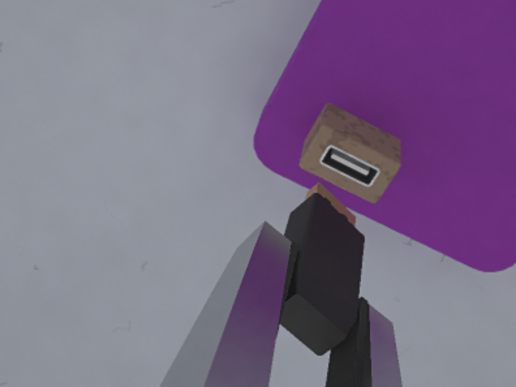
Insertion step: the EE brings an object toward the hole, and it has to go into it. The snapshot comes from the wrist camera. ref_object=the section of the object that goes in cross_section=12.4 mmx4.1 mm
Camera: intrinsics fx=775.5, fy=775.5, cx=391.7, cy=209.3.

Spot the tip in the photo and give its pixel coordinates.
(331, 204)

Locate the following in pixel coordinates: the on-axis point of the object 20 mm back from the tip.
(323, 249)

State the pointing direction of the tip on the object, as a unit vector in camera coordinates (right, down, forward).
[0.02, -0.48, 0.88]

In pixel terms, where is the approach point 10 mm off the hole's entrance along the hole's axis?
(347, 187)

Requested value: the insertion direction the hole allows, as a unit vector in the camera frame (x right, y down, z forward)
[0.01, -0.54, 0.84]

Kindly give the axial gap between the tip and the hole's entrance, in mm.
12

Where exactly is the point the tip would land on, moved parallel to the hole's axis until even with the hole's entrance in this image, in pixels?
(335, 178)

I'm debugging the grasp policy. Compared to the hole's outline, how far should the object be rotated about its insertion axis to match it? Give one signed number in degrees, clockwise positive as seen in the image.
-18°

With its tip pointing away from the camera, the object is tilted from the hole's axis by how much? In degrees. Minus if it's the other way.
4

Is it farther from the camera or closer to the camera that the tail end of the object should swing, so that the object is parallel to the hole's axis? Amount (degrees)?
4° farther

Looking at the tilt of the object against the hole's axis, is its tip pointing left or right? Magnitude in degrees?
1° right

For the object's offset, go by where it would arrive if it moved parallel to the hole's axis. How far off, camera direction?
4 mm too far from the camera.

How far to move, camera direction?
4 mm toward the camera.

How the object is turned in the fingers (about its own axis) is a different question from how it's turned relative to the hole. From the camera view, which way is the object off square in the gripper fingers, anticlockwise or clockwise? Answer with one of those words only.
clockwise

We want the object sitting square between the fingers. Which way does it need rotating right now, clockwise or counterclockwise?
It needs rotating counterclockwise, by 3°.
